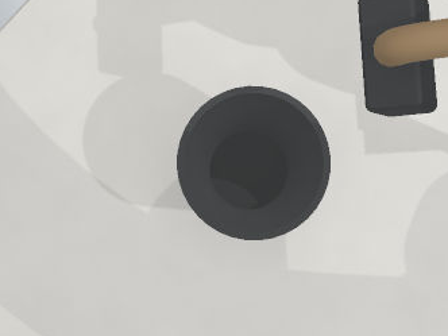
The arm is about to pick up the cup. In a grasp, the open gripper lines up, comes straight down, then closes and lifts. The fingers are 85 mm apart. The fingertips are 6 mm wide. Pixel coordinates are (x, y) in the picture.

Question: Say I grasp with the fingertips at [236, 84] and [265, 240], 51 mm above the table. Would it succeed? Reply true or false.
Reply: true
